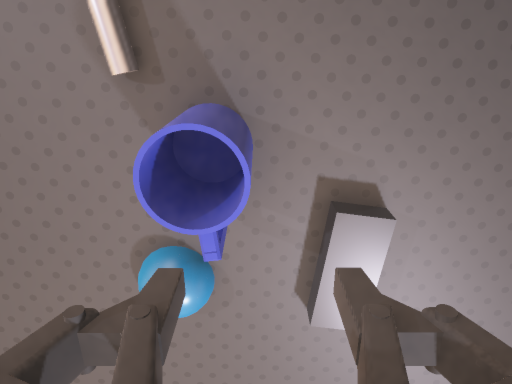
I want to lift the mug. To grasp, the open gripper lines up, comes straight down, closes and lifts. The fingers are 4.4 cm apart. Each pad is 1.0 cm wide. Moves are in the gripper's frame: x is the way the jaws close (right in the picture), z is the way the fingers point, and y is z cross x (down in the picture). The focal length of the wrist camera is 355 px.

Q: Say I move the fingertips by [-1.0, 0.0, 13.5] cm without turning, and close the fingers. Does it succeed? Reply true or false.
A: true

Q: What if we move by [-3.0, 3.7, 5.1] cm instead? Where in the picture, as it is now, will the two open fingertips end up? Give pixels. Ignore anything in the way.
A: [147, 283] and [241, 283]

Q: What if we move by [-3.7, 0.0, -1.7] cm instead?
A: [24, 323] and [200, 323]

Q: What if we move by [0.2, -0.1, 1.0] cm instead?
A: [196, 261] and [333, 261]

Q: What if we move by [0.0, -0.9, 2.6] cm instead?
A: [196, 217] and [321, 216]
